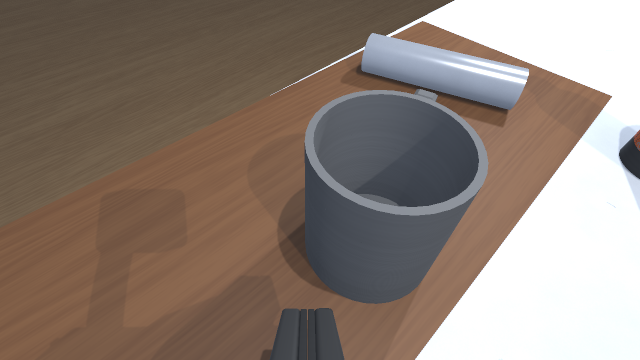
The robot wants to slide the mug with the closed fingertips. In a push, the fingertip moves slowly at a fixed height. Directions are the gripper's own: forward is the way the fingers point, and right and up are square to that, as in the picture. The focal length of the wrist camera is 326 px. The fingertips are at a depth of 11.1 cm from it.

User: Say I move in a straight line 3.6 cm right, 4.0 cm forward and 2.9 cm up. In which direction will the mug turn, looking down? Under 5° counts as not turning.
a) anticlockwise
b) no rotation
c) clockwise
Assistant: a

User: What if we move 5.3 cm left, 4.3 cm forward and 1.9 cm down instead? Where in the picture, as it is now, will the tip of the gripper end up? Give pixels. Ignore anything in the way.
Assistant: [196, 305]

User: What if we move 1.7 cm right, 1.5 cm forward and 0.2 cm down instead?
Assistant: [352, 306]

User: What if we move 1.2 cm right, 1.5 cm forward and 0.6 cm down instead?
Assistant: [338, 316]

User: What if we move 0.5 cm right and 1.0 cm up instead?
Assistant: [322, 304]
